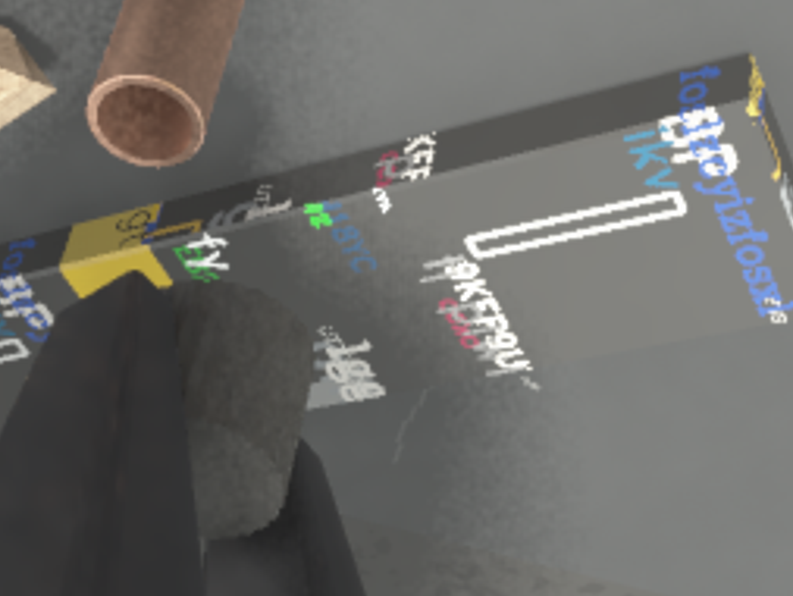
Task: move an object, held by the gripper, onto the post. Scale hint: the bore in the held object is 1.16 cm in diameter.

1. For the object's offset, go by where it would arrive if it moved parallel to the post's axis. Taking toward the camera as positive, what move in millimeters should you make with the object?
12.1 mm
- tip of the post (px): (144, 123)
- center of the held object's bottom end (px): (222, 344)
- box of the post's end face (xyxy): [86, 76, 203, 168]
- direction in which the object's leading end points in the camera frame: [0.21, -0.75, 0.62]
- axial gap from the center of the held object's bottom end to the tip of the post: 10.3 mm
